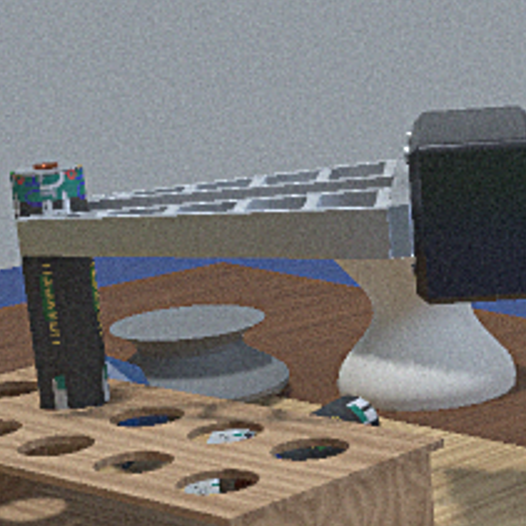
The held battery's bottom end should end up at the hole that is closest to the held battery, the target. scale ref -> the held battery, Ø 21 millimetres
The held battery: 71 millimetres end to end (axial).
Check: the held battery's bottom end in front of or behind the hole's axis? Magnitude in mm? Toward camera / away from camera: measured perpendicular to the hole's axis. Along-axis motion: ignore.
Can't tell exactly from this view: somewhere between 8.0 mm in front and 5.0 mm behind. I'd look again from closer, or from another side.
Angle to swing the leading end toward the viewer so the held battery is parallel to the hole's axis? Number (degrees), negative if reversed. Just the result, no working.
0.0
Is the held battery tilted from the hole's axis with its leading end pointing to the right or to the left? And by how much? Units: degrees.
0.2° right
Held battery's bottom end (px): [75, 401]
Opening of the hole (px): [75, 402]
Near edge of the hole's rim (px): [76, 411]
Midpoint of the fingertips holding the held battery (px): [29, 228]
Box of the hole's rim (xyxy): [39, 393, 111, 412]
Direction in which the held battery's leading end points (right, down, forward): [0.07, 0.95, 0.31]
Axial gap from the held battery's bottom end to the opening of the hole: 0.2 mm
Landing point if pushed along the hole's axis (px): [75, 402]
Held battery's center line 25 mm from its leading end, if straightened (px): [65, 320]
